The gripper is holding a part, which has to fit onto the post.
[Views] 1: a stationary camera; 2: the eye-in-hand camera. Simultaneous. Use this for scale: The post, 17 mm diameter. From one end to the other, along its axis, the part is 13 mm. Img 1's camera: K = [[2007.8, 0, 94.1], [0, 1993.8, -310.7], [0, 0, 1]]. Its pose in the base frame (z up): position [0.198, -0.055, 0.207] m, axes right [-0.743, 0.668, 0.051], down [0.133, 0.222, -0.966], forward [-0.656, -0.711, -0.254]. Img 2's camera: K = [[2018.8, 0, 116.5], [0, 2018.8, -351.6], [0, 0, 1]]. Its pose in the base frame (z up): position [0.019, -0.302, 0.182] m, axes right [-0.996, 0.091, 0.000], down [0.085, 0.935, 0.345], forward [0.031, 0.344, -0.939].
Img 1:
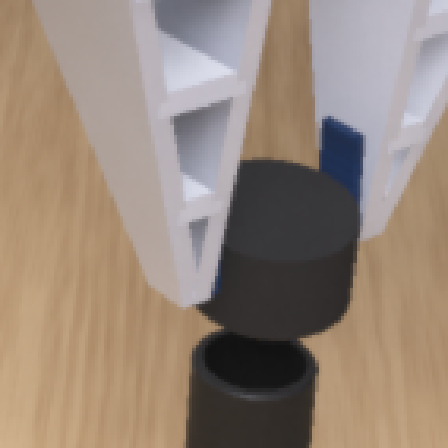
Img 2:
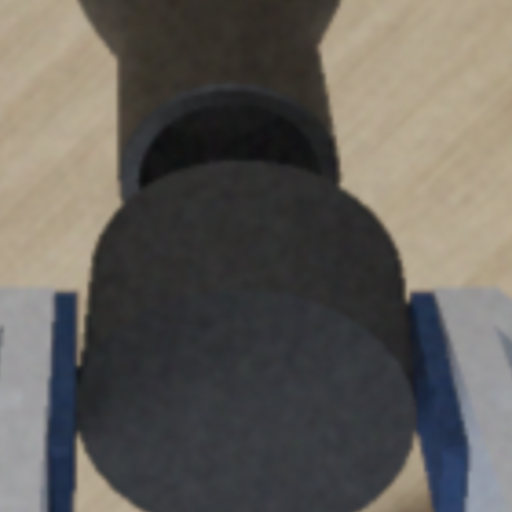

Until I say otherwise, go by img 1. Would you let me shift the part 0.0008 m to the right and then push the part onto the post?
Not yet. That move goes the wrong way. Swing the part's back end 6.7° away from the viewer, pivoting on its leading end. Shift the part 0.0008 m to the left. Then slide it straight on.
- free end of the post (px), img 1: [255, 359]
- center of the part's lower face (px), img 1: [267, 286]
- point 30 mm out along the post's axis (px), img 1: [271, 157]
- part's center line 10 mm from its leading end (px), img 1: [273, 224]
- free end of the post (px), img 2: [229, 182]
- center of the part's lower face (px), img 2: [246, 281]
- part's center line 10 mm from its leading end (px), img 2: [245, 390]
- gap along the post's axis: 0.0111 m
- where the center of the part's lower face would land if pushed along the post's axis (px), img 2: [237, 187]
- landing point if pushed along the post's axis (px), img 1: [260, 360]
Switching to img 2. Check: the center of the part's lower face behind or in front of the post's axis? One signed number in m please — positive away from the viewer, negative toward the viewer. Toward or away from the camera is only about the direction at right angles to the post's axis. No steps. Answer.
0.0006
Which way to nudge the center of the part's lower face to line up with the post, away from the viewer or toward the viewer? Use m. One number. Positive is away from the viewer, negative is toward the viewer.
-0.0006
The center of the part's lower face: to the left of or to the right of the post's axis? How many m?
0.0006 m right
